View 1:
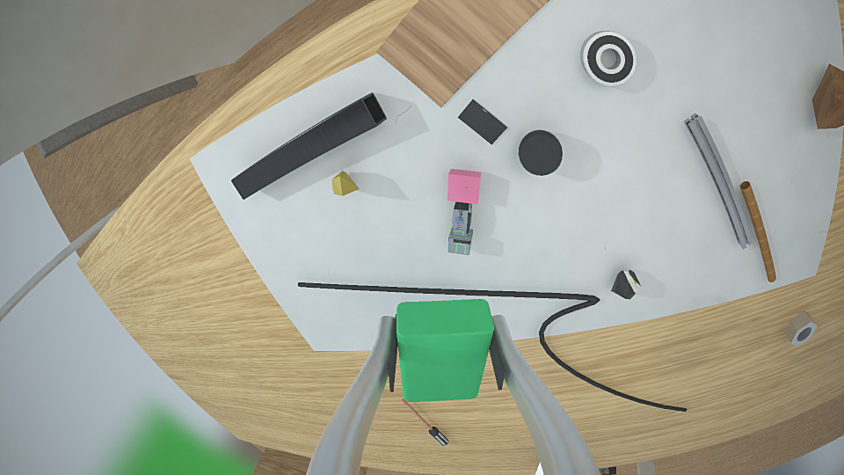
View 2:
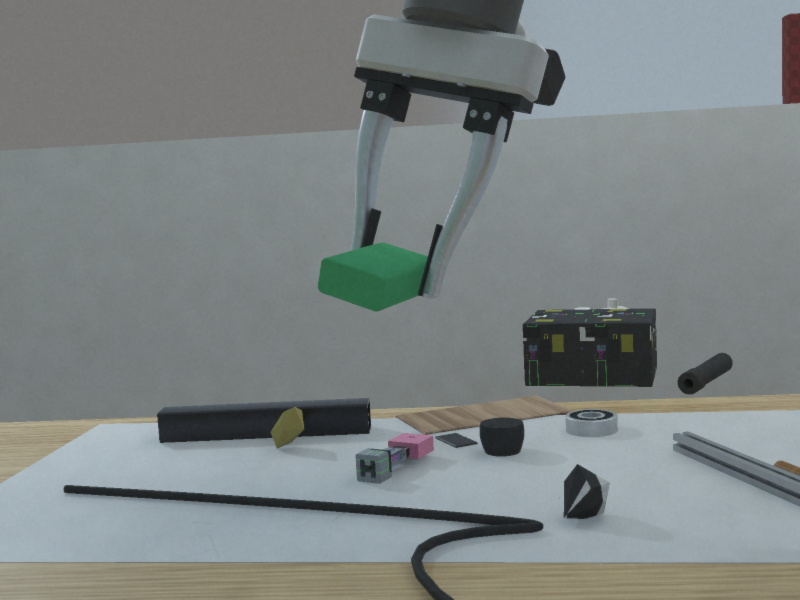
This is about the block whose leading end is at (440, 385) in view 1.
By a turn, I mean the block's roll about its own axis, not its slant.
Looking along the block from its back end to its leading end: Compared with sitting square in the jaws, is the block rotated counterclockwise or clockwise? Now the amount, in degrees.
2.7° counterclockwise
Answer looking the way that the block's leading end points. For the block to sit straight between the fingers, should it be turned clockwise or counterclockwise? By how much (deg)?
2.7° clockwise
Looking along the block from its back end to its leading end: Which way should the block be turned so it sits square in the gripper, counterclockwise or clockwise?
clockwise
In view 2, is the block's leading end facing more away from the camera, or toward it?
toward
